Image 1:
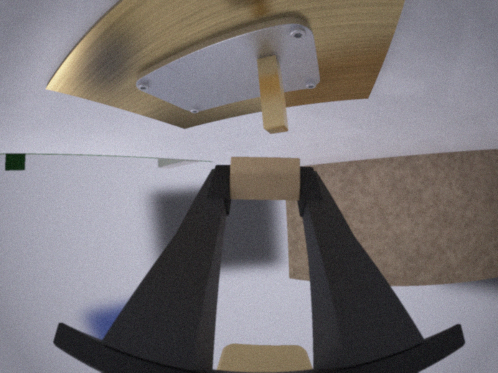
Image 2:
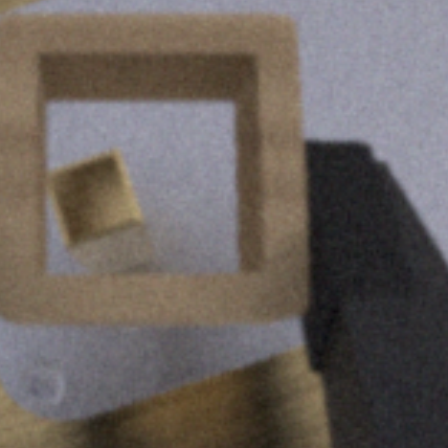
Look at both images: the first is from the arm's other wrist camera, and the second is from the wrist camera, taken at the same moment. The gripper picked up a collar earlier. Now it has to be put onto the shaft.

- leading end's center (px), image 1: (264, 161)
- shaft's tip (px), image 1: (276, 130)
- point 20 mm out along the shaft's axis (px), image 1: (281, 183)
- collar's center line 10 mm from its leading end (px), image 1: (264, 189)
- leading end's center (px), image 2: (141, 193)
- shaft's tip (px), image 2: (91, 196)
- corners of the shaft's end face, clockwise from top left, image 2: (48, 175), (113, 153), (135, 218), (69, 240)
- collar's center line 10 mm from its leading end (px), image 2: (147, 169)
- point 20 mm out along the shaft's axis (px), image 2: (64, 151)
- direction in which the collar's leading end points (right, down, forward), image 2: [0.02, 0.14, 0.99]
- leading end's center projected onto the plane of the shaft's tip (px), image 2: (148, 214)
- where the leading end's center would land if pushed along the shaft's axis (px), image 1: (262, 130)
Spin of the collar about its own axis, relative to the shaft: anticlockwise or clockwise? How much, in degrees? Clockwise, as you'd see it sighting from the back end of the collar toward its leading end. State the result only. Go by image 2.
clockwise, 18°
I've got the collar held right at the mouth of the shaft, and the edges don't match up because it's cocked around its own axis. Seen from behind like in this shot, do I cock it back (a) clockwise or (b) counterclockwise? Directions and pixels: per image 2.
b
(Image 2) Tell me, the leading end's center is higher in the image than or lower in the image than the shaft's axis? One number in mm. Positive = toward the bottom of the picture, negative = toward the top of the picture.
1.8
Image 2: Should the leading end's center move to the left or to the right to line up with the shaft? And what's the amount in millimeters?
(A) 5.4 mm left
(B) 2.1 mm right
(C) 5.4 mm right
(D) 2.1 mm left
A
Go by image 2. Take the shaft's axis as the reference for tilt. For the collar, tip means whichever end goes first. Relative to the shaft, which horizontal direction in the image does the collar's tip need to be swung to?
Right
